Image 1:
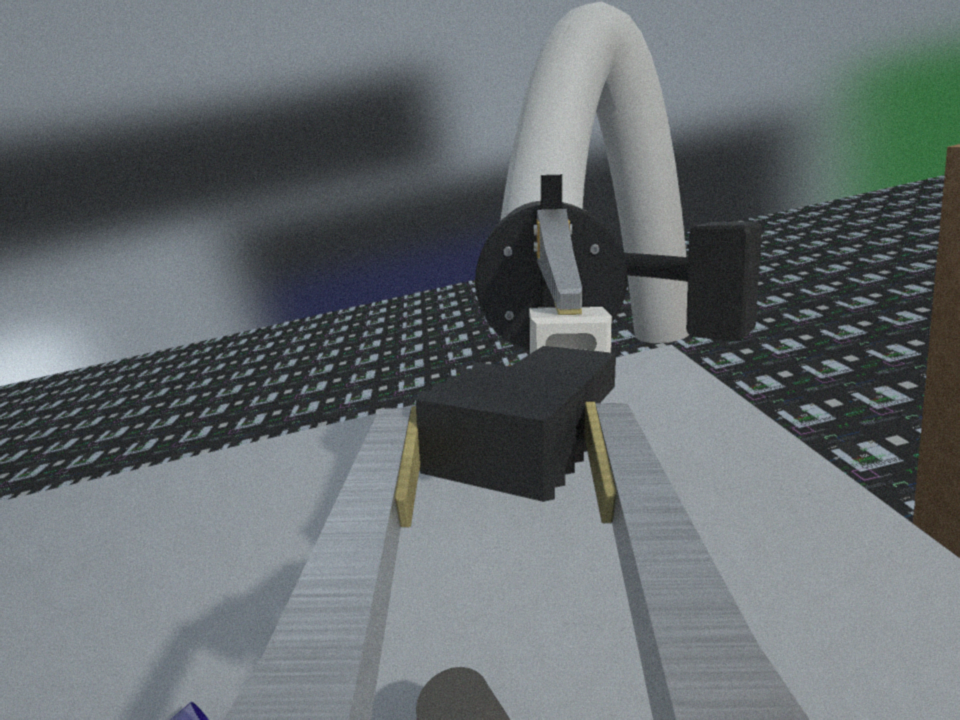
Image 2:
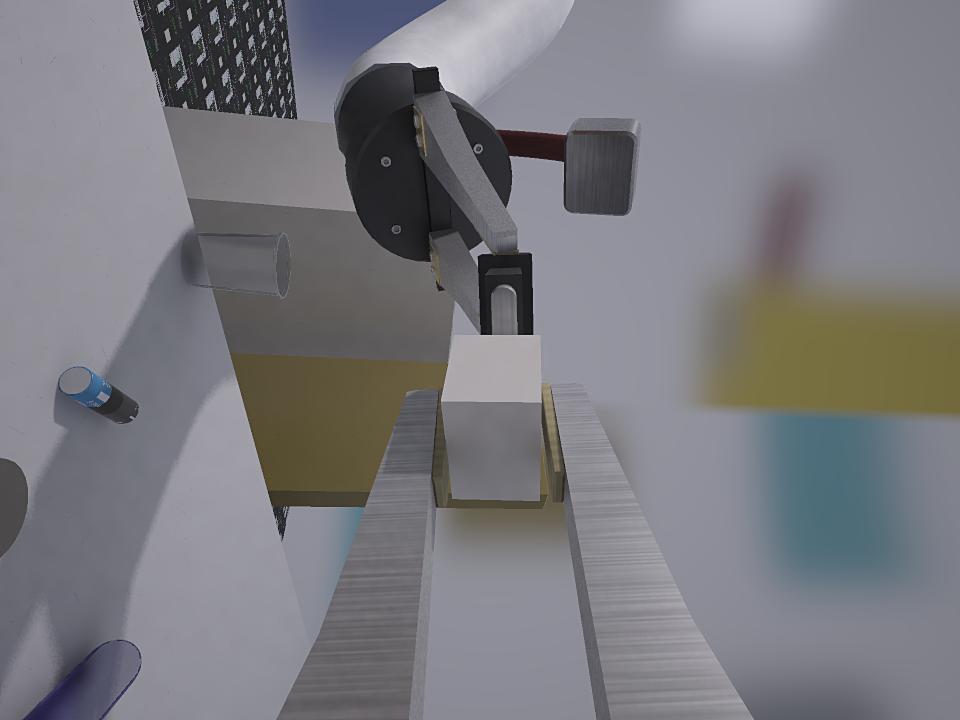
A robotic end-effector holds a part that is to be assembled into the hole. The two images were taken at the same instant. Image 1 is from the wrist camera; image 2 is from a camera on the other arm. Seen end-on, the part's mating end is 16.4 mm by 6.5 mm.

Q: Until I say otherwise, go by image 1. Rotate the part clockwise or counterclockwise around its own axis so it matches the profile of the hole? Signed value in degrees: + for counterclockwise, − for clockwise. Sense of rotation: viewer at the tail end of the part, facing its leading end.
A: +1

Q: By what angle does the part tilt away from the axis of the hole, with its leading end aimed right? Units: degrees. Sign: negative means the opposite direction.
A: +24

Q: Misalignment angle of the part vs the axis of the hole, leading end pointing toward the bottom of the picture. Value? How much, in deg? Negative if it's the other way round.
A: -3

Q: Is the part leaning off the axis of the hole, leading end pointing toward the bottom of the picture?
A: No

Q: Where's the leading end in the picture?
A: (585, 359)

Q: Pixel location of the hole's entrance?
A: (571, 343)

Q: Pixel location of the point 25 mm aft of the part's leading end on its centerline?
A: (555, 384)

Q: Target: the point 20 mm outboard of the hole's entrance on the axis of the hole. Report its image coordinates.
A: (577, 357)

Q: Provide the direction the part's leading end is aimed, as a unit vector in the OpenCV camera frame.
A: [0.45, -0.25, 0.86]

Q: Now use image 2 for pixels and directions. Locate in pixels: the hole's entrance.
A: (500, 380)

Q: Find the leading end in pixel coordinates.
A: (504, 318)

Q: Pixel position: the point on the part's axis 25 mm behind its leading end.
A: (505, 306)

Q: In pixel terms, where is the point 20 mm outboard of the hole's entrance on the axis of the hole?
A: (504, 330)

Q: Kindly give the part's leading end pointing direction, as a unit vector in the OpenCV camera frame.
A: [-0.04, 0.21, -0.98]

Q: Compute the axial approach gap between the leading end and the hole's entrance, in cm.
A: 2.23

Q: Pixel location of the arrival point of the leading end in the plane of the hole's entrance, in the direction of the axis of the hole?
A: (500, 372)

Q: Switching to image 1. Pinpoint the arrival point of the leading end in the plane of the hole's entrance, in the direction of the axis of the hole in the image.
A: (577, 344)

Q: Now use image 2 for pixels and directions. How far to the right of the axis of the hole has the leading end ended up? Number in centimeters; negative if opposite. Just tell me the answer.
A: -0.03
